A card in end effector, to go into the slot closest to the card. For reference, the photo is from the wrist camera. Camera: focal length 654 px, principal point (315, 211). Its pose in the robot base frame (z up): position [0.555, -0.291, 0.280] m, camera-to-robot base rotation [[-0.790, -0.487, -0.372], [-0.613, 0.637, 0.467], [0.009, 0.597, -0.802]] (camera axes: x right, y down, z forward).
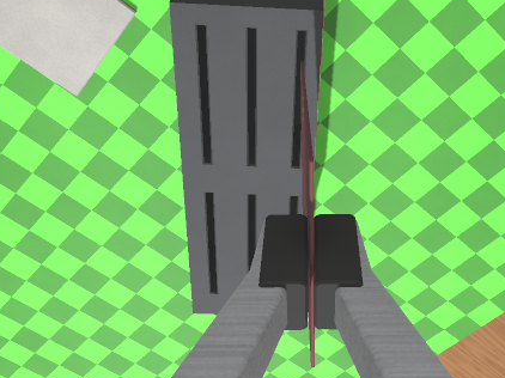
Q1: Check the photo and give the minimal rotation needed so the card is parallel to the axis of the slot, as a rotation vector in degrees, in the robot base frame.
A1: [-9, -5, 0]
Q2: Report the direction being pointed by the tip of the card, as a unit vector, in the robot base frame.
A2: [-0.08, 0.16, -0.98]
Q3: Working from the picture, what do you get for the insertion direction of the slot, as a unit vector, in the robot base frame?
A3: [0.00, 0.00, -1.00]
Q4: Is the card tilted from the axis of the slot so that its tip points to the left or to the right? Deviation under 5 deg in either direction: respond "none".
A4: none
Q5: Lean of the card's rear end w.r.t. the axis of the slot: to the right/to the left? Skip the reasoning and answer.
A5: Right
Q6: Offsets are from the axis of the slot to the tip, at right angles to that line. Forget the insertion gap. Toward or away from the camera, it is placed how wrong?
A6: Too far away from the camera
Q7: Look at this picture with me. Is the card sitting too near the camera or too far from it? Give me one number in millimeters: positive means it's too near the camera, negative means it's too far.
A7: -1 mm
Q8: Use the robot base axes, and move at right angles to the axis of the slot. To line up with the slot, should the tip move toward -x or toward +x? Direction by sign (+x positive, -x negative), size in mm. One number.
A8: +2
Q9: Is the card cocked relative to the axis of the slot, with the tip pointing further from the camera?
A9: Yes
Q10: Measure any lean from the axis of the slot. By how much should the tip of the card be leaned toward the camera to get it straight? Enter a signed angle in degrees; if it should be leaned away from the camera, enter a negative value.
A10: 10°
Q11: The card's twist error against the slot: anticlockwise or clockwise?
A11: The twist error is anticlockwise.
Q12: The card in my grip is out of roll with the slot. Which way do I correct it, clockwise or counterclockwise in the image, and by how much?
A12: Clockwise, by 3°.
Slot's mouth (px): (298, 103)
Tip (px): (302, 140)
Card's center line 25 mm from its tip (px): (304, 168)
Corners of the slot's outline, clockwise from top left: (297, 30), (306, 31), (299, 167), (292, 167)
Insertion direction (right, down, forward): [-0.01, -0.60, 0.80]
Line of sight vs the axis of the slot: 27 deg
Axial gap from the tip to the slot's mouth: 25 mm
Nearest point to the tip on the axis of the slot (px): (297, 138)
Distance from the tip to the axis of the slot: 2 mm
